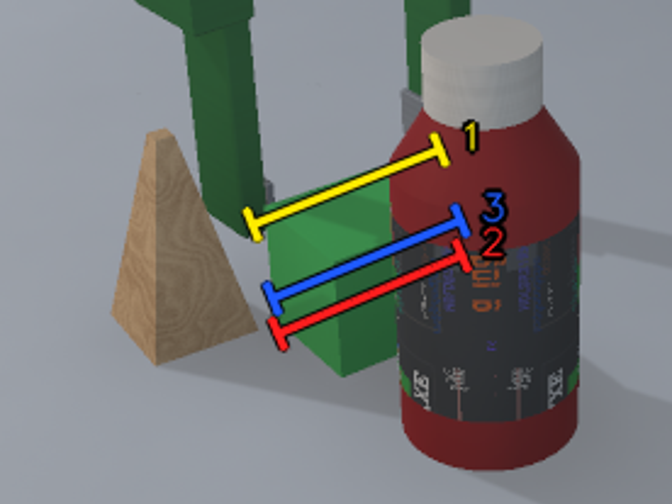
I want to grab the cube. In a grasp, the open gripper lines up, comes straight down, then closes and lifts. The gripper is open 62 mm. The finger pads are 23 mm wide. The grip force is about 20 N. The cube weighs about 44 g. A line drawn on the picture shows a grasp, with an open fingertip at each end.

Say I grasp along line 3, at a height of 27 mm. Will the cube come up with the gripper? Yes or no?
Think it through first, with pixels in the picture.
Open fingertips: (272, 298) and (460, 220)
Way in: clear.
The fingers overlap it by 9 mm from their tips.
Width at the pads: 37 mm
Once gripped, the pads press on it head-on.
Weight: about 44 g
Center of mass: (359, 270), 10 mm horizontally from the middle of where it's gripped
The pads can hold that.
Answer: Yes
